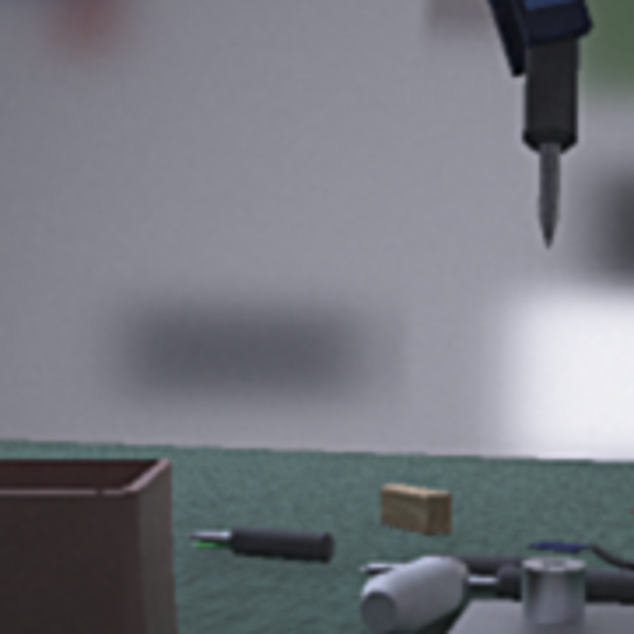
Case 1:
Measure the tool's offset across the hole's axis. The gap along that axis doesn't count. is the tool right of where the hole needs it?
no
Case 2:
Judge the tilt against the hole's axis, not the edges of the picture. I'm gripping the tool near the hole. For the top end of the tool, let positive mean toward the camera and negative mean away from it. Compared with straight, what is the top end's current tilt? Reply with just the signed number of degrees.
-8
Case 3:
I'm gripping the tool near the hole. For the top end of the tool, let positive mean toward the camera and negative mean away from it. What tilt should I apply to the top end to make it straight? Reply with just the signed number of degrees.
8
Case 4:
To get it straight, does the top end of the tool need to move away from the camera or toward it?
Toward
